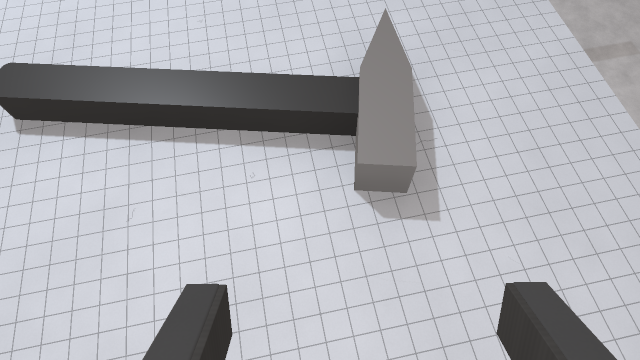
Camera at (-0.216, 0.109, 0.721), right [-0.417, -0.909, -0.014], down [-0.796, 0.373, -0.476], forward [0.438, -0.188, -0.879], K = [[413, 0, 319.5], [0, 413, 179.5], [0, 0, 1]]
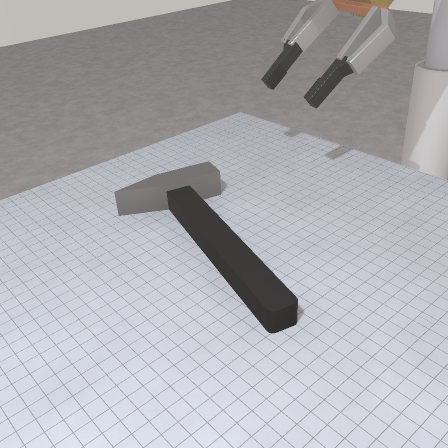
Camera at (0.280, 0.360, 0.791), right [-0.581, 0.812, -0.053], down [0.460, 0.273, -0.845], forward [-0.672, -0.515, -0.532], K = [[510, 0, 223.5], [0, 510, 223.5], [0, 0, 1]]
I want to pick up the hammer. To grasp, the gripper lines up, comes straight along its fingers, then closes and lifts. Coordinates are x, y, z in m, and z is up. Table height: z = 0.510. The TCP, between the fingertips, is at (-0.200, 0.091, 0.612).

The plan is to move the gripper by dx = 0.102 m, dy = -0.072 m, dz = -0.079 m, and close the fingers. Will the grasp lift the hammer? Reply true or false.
true

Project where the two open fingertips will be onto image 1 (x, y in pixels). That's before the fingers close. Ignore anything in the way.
(321, 114) and (444, 113)

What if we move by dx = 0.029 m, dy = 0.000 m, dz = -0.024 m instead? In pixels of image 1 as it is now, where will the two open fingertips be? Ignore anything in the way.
(216, 242) and (421, 241)

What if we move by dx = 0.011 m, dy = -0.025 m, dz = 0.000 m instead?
(304, 234) and (553, 233)

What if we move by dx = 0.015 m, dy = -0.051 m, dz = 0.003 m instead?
(379, 184) and (619, 182)

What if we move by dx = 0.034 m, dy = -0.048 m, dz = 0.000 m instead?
(338, 142) and (559, 140)

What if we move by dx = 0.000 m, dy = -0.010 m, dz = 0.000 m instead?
(266, 292) and (532, 291)
